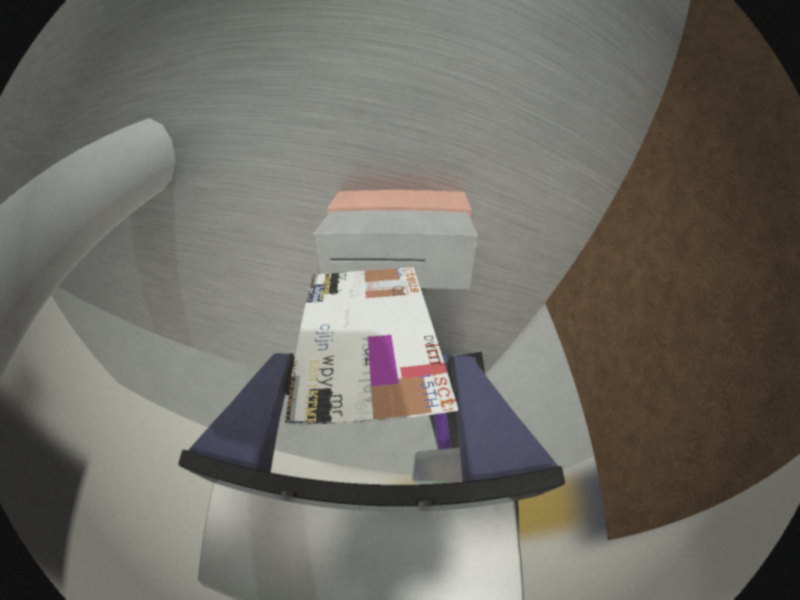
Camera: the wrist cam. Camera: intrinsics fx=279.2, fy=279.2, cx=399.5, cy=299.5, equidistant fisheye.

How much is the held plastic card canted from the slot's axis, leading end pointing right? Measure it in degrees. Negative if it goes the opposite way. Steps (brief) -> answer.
Leading end at [362, 271]
50 mm back along its center line: [365, 338]
If it were straight, that would be at [341, 338]
The difference has a component of 22.8 px right
At about 2.57 px/mm, that's 22.8 / 2.57 = 8.9 mm
Its back end leans asin(8.9 / 50) = 10° that way, so its leading end points left
=> -10

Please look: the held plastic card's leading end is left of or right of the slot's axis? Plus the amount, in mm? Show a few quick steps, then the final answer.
Leading end at [362, 271], slot at [376, 260]
Gap along the axis ≈ 13.2 mm
Pushed straight in, it lands at [366, 259]
Its miss has a component of 9.3 px left
Scale that way ≈ 1.76 px/mm
Offset = 9.3 / 1.76 = 5.3 mm
=> 5.3 mm left

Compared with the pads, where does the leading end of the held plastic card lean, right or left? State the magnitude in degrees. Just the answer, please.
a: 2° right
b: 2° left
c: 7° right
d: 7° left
d

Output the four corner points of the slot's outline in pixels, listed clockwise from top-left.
[331, 258], [423, 259], [423, 262], [331, 261]

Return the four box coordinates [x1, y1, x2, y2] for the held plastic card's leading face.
[315, 267, 410, 275]

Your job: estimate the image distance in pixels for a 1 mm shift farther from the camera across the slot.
1.5

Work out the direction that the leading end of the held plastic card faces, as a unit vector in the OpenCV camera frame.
[-0.13, -0.60, 0.79]
